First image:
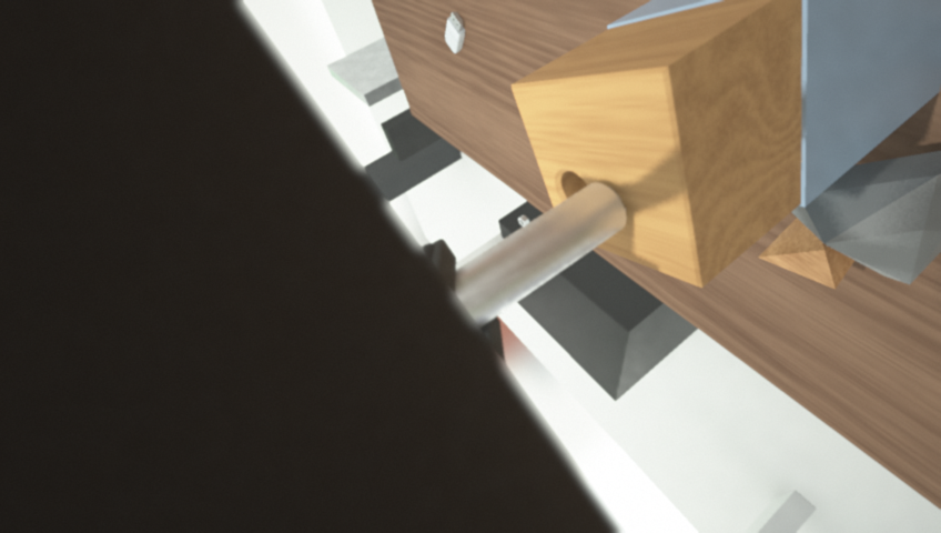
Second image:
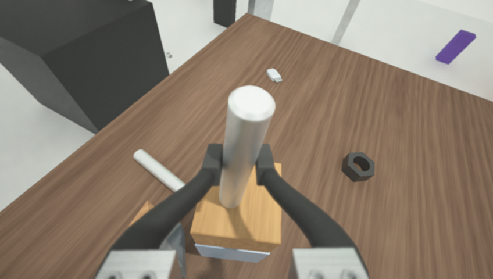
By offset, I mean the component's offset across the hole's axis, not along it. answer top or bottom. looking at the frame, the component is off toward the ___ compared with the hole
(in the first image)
bottom

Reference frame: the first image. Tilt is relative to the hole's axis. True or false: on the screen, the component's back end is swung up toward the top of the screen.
True

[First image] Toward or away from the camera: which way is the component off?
Toward the camera

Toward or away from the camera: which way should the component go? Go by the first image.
Away from the camera
